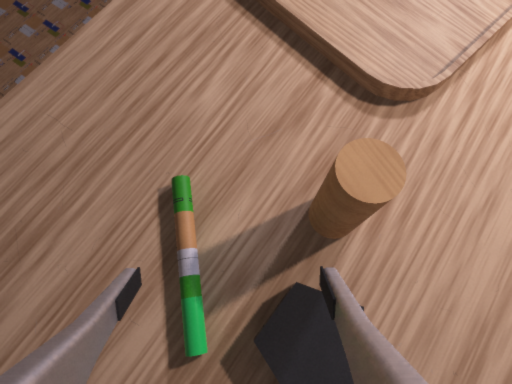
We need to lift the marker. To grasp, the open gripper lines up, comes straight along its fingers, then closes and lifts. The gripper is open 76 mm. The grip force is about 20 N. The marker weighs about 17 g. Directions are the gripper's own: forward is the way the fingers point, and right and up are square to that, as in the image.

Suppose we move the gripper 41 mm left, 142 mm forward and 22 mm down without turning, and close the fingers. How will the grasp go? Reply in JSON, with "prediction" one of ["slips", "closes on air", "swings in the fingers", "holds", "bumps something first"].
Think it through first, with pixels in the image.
Open fingertips: (149, 213) and (239, 213)
Their height above the table: 4 mm
Way in: clear.
The fingers overlap it by 17 mm from their tips.
Width at the pads: 16 mm
Once gripped, the pads press on it head-on.
Weight: about 17 g
Center of mass: (188, 259)
The pads can hold that.
Answer: {"prediction": "holds"}
